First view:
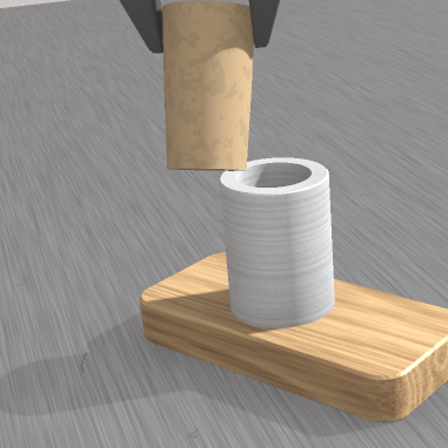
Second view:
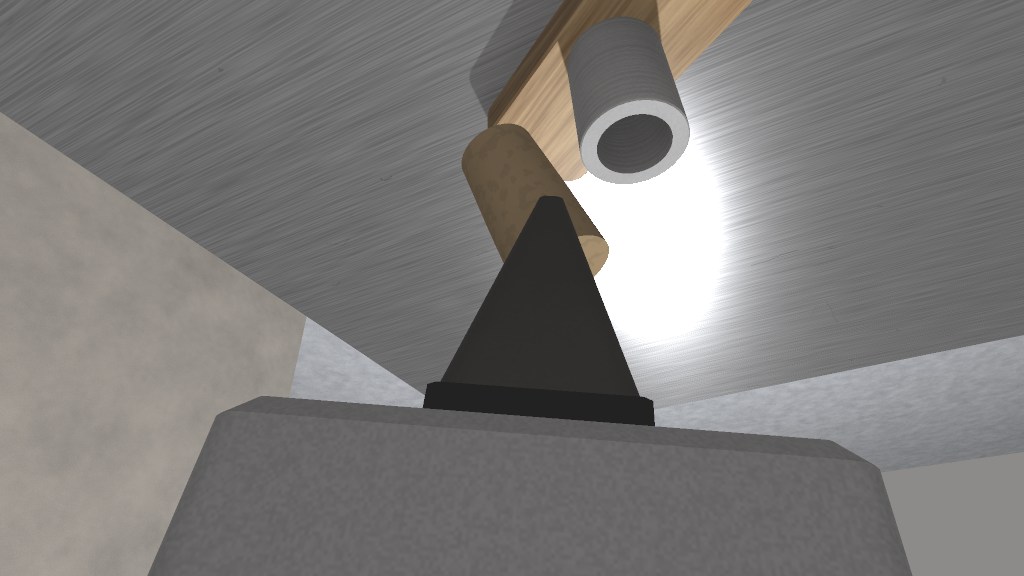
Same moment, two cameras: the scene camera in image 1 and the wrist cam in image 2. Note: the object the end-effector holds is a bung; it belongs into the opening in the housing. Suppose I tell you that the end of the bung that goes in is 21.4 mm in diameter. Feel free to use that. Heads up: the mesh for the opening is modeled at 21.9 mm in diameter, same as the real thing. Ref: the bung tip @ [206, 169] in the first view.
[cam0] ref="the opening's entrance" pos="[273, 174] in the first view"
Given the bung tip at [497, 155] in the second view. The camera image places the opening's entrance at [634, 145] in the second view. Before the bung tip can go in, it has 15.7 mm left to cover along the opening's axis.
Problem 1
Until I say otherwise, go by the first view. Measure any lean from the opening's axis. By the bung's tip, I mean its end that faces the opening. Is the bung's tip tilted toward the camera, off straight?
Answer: Yes.
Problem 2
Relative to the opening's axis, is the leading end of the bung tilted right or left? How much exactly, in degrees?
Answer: 6° left
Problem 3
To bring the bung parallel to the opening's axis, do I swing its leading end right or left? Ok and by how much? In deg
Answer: 6° right
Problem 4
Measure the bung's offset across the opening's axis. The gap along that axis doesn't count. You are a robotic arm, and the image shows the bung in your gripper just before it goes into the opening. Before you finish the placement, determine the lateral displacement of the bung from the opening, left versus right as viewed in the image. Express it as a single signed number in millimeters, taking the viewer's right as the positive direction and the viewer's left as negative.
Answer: -17.6 mm
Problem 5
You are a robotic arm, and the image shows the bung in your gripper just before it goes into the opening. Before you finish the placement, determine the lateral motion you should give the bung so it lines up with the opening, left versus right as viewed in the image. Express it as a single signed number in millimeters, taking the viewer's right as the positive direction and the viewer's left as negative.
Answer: +17.6 mm
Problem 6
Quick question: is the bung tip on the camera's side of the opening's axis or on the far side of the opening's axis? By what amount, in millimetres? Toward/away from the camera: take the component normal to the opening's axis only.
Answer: 37.5 mm to the camera's side
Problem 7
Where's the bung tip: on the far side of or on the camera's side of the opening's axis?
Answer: Camera's side
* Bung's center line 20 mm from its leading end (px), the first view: [207, 88]
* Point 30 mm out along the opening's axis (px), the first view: [266, 71]
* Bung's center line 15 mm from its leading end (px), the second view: [520, 195]
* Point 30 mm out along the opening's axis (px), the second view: [653, 222]
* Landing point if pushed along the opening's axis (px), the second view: [496, 116]
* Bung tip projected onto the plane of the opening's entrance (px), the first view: [212, 228]
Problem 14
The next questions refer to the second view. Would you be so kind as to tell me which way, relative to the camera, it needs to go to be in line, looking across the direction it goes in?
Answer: Away from the camera
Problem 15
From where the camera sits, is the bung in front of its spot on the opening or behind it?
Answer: in front
